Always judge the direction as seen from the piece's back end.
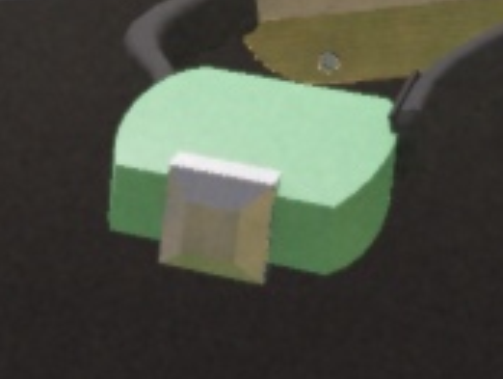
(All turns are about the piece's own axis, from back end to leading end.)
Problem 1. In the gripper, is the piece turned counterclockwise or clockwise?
Counterclockwise
